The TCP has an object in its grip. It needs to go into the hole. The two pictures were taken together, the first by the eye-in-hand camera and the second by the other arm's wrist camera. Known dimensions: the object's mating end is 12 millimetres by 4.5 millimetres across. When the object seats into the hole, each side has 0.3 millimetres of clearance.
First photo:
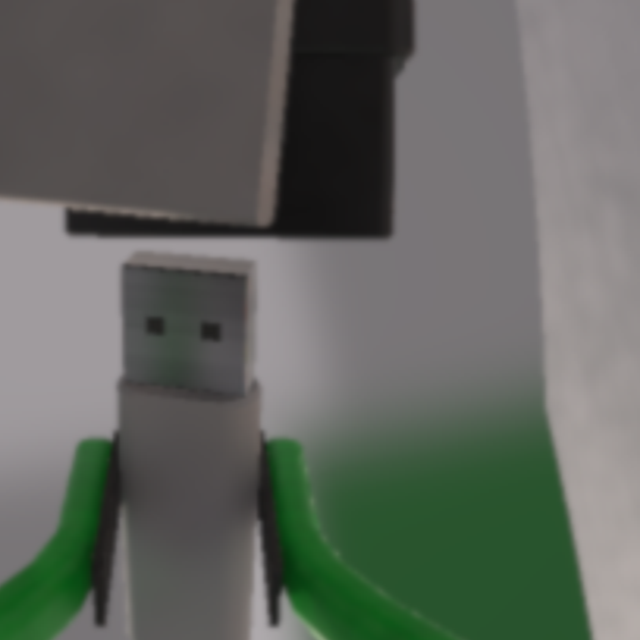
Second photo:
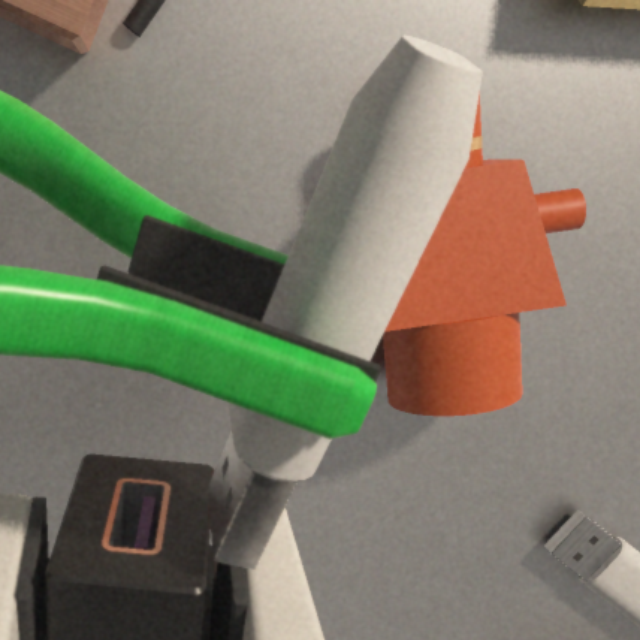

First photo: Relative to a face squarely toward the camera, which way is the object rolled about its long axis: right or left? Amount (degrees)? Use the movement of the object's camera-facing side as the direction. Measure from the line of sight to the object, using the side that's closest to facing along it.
15 degrees left
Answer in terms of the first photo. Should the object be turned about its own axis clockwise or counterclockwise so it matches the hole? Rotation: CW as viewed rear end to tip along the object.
clockwise
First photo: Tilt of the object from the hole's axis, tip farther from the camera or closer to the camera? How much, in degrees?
14 degrees closer
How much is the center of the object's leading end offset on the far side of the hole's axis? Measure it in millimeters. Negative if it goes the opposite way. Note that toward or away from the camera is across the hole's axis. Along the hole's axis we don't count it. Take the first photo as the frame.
10.8
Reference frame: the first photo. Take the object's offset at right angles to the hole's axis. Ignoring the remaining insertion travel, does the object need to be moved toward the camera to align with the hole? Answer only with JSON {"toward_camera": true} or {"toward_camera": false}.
{"toward_camera": true}
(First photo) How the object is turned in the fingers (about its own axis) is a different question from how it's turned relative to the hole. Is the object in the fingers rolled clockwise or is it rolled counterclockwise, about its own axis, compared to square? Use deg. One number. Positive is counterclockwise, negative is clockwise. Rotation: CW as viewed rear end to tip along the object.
14
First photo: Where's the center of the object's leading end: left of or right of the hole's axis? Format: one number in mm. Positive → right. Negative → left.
-3.9
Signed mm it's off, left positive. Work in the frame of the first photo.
3.9 mm
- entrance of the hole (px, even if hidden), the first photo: [235, 233]
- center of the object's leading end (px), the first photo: [189, 262]
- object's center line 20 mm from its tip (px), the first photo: [189, 451]
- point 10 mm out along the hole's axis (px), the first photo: [234, 356]
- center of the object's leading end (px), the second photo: [229, 527]
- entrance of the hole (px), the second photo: [137, 514]
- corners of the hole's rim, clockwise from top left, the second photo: [123, 481], [165, 485], [154, 551], [107, 546]
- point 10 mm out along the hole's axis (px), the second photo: [141, 439]
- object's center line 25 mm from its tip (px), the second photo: [318, 327]
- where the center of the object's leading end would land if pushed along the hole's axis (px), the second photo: [227, 551]
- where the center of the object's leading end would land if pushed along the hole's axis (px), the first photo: [189, 226]
